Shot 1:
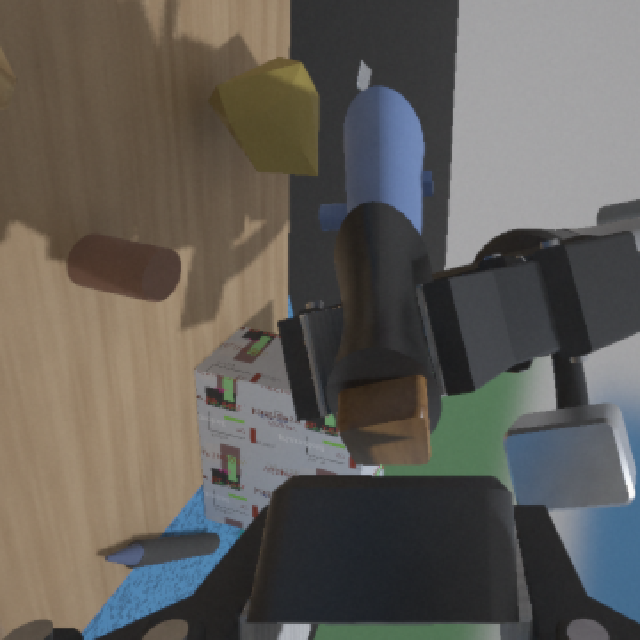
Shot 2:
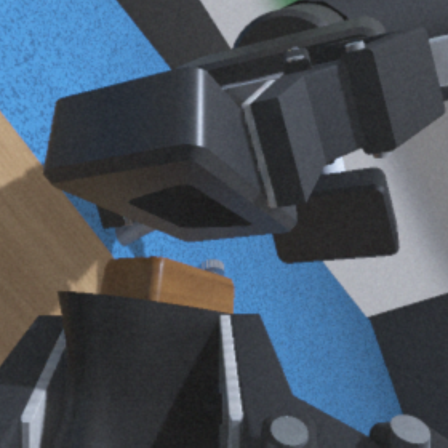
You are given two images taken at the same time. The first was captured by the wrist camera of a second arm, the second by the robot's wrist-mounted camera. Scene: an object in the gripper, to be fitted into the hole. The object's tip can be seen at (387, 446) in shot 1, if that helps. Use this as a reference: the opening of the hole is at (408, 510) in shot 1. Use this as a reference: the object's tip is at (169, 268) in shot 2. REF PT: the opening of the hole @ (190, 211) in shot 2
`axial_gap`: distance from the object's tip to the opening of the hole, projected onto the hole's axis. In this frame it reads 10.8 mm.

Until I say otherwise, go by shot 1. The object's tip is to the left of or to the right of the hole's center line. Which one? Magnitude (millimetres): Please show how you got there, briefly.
Tip at (387, 446), hole at (408, 510)
Gap along the axis ≈ 10.8 mm
Pushed straight in, it lands at (382, 510)
Its miss has a component of 25.5 px to the left
Scale that way ≈ 5.7 px/mm
Offset = 25.5 / 5.7 = 4.5 mm
So: 4.5 mm left
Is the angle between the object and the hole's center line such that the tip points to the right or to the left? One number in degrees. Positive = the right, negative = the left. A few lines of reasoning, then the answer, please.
Tip at (387, 446)
50 mm back along its center line: (385, 233)
If it were straight, that would be at (404, 233)
The difference has a component of 19.2 px to the left
At about 4.12 px/mm, that's 19.2 / 4.12 = 4.7 mm
Its back end leans asin(4.7 / 50) = 5° that way, so its tip points to the right
So: 5
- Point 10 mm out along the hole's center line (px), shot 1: (411, 451)
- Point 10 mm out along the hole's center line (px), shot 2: (189, 262)
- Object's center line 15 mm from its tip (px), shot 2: (160, 355)
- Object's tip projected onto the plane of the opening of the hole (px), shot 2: (171, 214)
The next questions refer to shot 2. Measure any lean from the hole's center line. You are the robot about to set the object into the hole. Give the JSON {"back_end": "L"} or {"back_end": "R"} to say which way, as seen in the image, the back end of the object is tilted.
{"back_end": "L"}
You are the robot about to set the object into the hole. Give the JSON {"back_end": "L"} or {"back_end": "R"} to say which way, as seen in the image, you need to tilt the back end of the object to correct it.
{"back_end": "R"}
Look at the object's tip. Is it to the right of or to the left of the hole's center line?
Left
